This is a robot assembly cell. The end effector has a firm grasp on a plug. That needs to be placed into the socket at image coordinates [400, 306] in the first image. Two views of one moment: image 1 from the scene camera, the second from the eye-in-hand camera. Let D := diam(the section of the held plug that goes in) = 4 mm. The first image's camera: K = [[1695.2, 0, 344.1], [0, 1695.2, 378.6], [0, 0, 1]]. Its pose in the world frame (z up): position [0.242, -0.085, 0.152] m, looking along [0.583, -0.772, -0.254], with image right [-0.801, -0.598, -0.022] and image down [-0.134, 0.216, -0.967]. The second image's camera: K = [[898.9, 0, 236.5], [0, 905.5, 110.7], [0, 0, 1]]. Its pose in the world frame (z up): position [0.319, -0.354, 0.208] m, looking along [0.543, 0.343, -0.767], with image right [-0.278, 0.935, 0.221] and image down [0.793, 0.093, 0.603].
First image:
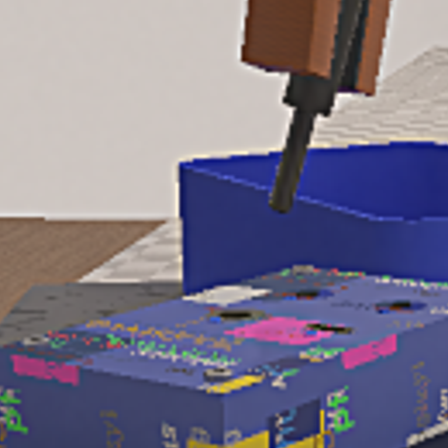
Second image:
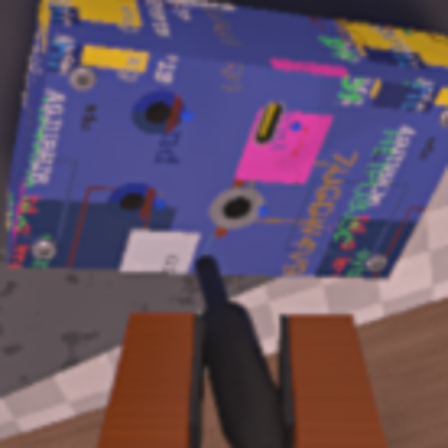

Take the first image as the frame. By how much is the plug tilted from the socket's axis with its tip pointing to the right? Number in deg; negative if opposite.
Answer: -16.7

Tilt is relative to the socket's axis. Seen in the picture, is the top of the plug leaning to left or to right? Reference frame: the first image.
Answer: right

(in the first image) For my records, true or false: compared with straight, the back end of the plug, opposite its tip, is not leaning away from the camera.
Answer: True

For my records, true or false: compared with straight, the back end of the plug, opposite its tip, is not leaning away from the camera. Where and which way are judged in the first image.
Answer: True

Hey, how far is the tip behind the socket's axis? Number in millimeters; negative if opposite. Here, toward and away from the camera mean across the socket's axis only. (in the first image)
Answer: 3.0
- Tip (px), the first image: (279, 210)
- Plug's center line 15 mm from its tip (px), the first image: (302, 125)
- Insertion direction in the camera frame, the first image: [0.02, 0.97, 0.25]
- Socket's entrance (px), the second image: (158, 112)
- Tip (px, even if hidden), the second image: (205, 263)
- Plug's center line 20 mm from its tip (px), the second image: (226, 332)
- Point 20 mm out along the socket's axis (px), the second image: (179, 194)
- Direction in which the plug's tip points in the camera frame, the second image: [-0.18, -0.35, 0.92]
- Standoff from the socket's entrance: 16.4 mm
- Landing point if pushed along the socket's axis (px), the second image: (187, 196)
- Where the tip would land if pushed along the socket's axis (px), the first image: (282, 305)

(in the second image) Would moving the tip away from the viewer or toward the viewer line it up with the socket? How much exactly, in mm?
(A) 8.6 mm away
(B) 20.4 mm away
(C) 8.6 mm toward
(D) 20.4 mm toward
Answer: D

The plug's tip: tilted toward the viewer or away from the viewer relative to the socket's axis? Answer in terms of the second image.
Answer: Away

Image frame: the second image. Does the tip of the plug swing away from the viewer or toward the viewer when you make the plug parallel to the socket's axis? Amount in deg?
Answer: 17.3° toward

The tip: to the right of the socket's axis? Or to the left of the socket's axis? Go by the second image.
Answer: Right

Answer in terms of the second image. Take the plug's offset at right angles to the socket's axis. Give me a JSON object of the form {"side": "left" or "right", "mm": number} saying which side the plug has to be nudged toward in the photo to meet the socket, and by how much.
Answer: {"side": "left", "mm": 1.3}
